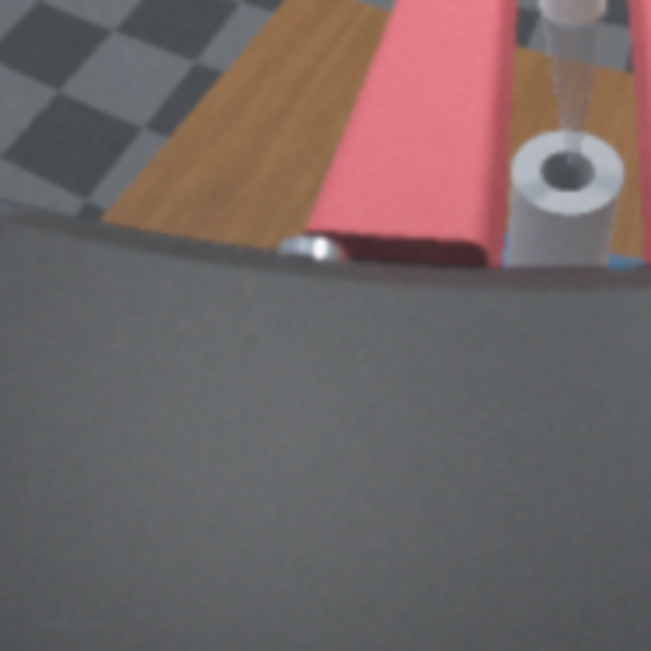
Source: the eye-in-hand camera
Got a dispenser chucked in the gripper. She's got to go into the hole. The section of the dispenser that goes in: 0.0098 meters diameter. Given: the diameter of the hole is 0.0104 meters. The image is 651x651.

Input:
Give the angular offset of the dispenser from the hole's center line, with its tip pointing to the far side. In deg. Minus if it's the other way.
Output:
5

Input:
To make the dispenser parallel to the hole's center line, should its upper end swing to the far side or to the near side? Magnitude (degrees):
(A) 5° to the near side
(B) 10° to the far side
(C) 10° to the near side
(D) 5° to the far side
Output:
D

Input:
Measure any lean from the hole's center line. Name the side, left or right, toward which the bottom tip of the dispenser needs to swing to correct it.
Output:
left

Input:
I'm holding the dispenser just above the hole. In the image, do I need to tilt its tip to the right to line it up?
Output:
No

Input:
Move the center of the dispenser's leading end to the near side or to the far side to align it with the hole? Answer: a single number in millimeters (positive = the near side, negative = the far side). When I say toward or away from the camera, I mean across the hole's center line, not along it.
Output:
0.2

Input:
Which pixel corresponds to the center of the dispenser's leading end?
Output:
(573, 162)

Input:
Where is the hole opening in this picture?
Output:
(567, 171)

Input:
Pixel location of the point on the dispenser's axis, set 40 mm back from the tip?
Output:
(573, 27)

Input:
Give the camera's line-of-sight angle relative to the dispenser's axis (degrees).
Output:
34°

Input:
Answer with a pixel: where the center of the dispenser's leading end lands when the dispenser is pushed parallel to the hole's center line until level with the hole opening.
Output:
(572, 170)
